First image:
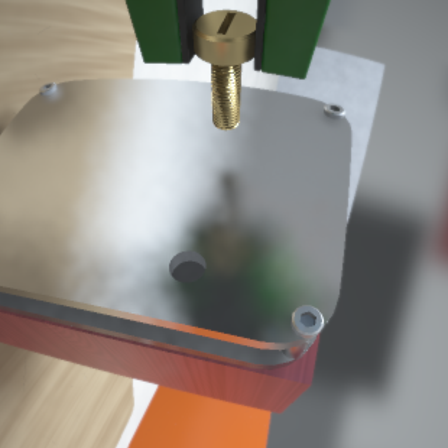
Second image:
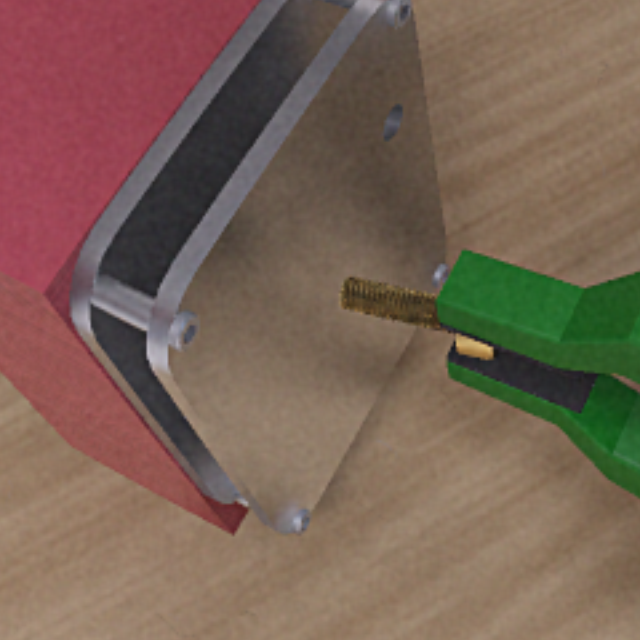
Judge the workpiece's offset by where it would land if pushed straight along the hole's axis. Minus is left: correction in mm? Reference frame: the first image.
-9.8 mm
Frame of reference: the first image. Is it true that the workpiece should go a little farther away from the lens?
No
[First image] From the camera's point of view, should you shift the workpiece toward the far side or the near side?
The near side
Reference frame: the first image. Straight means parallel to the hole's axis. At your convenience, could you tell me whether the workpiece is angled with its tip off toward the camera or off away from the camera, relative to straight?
Away
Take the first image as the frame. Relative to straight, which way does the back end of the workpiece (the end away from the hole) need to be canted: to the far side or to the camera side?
Far side
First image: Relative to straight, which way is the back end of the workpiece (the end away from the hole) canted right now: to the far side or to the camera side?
Camera side
